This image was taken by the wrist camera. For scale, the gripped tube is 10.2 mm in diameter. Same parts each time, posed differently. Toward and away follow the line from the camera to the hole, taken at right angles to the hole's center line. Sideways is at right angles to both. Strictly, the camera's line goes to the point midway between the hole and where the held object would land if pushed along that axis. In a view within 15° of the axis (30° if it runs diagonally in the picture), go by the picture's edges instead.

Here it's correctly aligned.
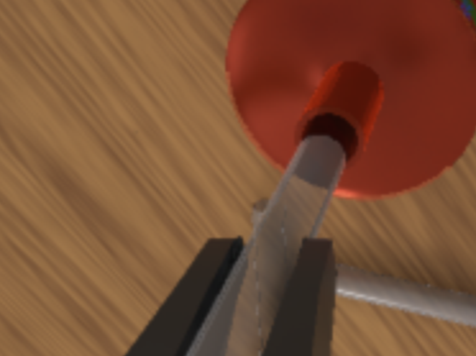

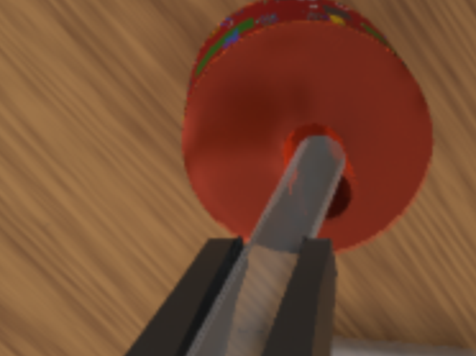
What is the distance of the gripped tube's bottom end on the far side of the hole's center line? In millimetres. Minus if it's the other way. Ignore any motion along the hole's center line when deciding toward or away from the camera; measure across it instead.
-14.5
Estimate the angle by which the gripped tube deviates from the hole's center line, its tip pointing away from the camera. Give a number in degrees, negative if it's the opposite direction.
-2

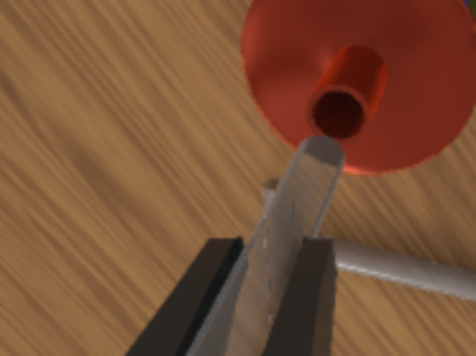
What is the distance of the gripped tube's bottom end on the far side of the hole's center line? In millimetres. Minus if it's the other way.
-2.1
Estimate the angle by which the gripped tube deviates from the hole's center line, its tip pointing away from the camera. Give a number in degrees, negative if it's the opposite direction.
0

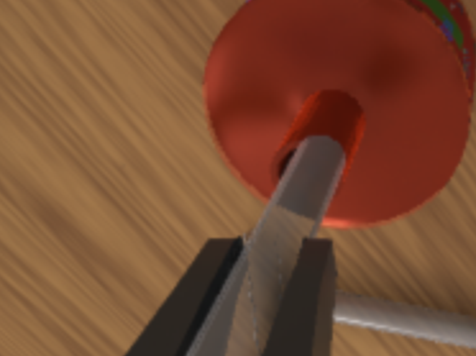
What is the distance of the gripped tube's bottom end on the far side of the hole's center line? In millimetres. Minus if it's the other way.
-4.9
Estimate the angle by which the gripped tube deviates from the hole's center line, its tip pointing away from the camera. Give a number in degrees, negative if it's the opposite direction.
0

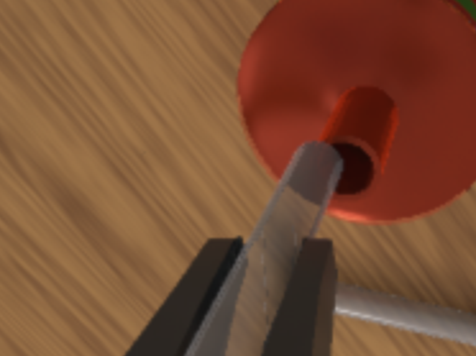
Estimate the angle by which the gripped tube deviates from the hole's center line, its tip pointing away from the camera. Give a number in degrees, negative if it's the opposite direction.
2

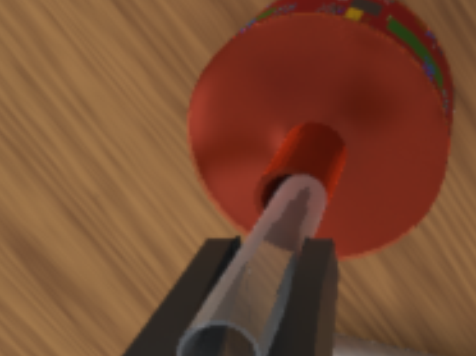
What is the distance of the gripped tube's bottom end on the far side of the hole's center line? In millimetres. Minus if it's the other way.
-3.4
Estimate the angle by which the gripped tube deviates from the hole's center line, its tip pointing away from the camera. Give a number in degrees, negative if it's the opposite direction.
10

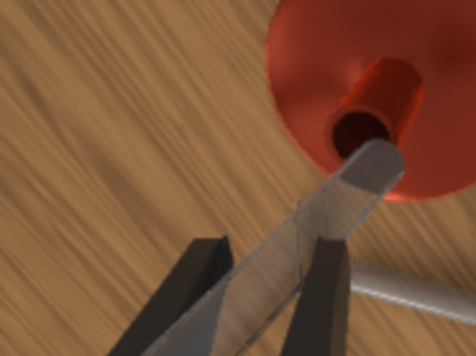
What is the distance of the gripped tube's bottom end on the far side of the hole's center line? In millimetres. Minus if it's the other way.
1.4

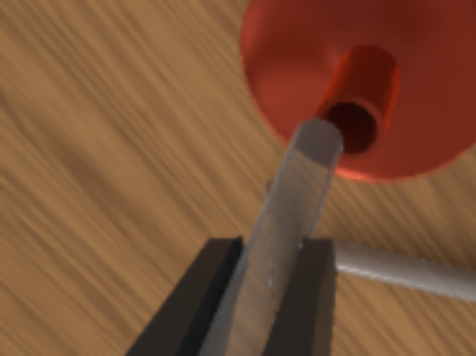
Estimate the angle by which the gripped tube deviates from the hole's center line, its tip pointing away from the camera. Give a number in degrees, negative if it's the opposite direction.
-2
